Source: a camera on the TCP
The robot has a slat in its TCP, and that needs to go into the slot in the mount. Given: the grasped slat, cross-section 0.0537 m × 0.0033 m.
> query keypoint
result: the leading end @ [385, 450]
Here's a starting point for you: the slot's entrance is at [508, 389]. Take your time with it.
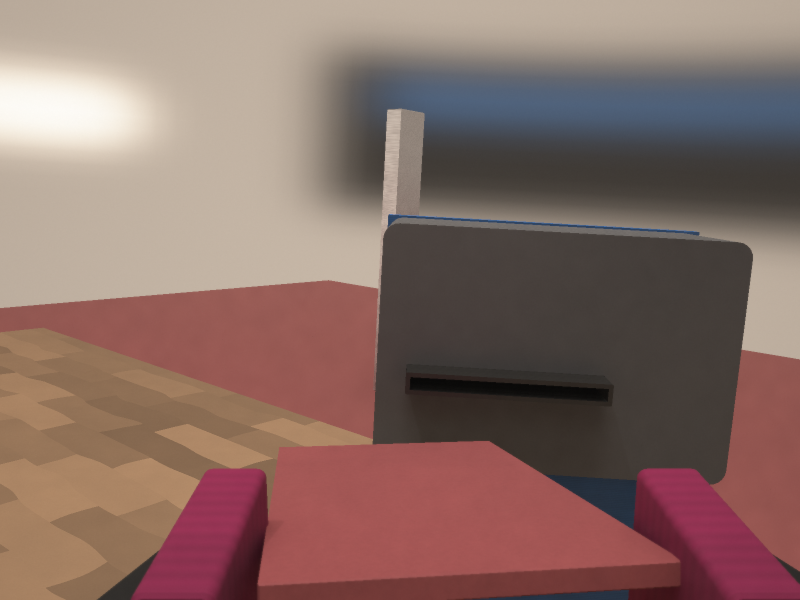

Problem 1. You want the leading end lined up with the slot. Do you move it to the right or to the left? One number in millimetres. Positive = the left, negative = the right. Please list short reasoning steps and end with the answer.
Leading end at [385, 450], slot at [508, 389]
Gap along the axis ≈ 15.6 mm
Pushed straight in, it lands at [388, 430]
Its miss has a component of 124.7 px to the left
Scale that way ≈ 3.65 px/mm
Offset = 124.7 / 3.65 = 34.2 mm
Final answer: -34.2
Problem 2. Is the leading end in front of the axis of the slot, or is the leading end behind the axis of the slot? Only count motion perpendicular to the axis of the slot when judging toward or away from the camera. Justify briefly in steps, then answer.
Leading end at [385, 450], slot at [508, 389]
Gap along the axis ≈ 15.6 mm
Pushed straight in, it lands at [388, 430]
Its miss has a component of 26.4 px away from the viewer
Scale that way ≈ 3.53 px/mm
Offset = 26.4 / 3.53 = 7.5 mm
Final answer: behind
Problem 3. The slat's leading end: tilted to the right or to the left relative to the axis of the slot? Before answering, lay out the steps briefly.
Leading end at [385, 450]
50 mm back along its center line: [416, 495]
If it were straight, that would be at [373, 543]
The difference has a component of 48.8 px to the right
At about 5.3 px/mm, that's 48.8 / 5.3 = 9.2 mm
Its rear end leans asin(9.2 / 50) = 11° that way, so its leading end points to the left
Final answer: left
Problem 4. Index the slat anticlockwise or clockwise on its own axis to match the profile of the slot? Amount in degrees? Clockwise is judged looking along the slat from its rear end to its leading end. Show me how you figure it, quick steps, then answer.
Across its leading end, its midline runs from [279, 453] to [488, 447]
Matched to the slot, that would run from [279, 448] to [488, 452]
So it's rolled about 3° anticlockwise
Final answer: clockwise, 3°
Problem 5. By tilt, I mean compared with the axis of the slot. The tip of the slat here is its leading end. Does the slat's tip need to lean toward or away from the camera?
It needs to lean toward the camera.
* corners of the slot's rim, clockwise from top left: [410, 377], [609, 389], [607, 402], [409, 390]
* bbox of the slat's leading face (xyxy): [279, 440, 488, 460]
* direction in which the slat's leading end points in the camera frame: [-0.14, 0.03, 0.99]
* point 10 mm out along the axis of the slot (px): [513, 399]
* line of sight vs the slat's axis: 12°
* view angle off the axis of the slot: 17°
